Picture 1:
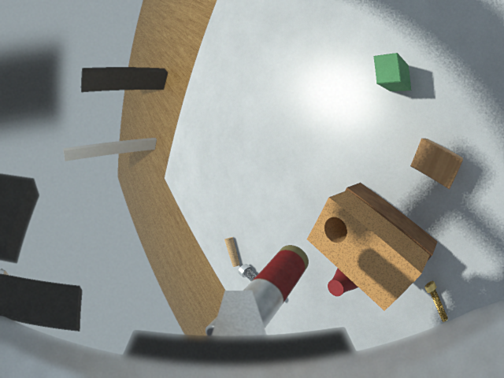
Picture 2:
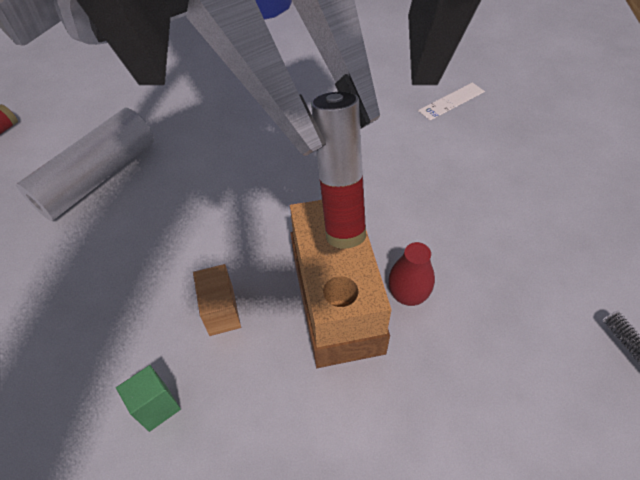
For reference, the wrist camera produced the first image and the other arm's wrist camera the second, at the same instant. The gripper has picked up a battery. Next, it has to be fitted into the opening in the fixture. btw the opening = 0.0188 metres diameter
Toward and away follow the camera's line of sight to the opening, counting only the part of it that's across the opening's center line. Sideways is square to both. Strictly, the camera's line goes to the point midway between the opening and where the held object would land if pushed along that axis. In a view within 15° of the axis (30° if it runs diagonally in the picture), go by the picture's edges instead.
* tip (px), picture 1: (293, 258)
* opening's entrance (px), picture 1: (335, 230)
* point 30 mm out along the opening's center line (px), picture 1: (310, 244)
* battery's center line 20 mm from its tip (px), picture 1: (277, 279)
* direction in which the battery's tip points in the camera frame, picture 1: [0.56, -0.31, 0.77]
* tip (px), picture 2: (346, 236)
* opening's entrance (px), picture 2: (340, 291)
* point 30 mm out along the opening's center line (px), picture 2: (341, 260)
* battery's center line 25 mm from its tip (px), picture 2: (342, 189)
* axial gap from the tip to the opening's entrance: 46 mm
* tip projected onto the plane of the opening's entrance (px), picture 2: (344, 287)
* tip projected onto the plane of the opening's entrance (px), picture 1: (335, 234)
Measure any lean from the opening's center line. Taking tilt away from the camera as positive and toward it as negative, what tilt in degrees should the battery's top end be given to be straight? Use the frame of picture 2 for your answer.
-17°
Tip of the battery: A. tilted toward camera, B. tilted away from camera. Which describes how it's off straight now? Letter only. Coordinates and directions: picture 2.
A
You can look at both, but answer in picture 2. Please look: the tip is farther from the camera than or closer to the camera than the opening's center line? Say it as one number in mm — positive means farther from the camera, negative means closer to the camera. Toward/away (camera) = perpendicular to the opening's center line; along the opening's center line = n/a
2
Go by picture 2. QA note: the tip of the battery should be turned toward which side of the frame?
Left
